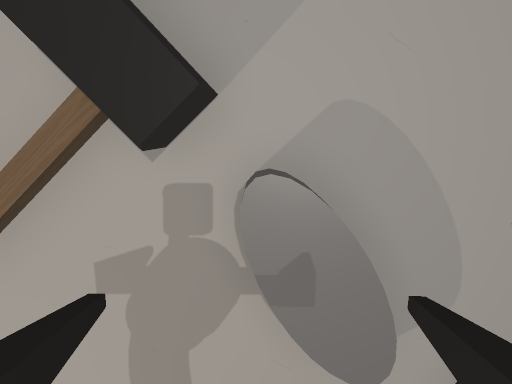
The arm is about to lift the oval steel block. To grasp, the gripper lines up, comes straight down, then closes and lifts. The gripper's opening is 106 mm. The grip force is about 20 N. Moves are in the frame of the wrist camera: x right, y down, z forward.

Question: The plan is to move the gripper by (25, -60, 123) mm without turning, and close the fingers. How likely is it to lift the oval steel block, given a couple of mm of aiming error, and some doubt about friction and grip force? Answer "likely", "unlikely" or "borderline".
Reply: unlikely

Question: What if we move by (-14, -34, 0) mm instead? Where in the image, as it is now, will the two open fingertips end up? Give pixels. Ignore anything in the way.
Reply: (64, 203) and (366, 205)

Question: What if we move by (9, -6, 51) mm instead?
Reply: (170, 253) and (377, 255)

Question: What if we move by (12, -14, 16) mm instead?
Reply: (153, 250) and (417, 253)

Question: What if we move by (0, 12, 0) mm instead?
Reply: (105, 332) and (408, 335)
